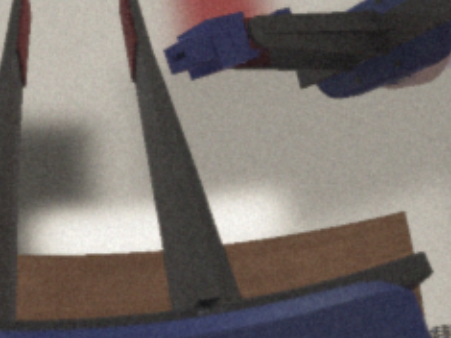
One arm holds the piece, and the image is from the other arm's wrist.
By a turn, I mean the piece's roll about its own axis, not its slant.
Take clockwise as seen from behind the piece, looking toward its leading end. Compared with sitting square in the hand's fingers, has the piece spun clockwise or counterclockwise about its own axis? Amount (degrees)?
5° counterclockwise
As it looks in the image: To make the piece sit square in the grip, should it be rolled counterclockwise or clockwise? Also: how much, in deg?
5° counterclockwise
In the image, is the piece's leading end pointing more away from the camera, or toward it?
Toward
